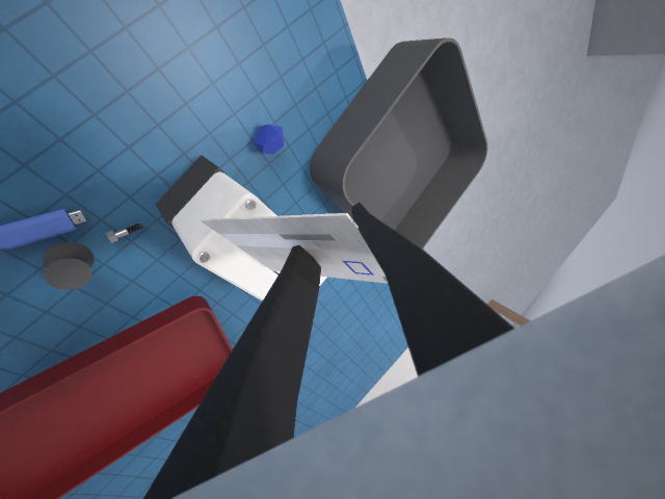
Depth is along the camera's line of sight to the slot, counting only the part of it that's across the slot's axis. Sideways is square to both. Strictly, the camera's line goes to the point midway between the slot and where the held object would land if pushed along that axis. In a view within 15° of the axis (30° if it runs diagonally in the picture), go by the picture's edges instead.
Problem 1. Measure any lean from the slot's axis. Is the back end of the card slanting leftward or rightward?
It slants rightward.
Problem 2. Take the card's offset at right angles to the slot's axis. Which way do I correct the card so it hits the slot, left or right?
right
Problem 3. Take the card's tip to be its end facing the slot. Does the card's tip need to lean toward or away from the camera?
It needs to lean toward the camera.
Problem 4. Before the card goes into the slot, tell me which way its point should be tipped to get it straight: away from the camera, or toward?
Toward
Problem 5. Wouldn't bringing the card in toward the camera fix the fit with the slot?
No
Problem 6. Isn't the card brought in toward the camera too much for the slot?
Yes
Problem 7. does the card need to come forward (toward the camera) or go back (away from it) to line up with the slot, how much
back, 20 mm
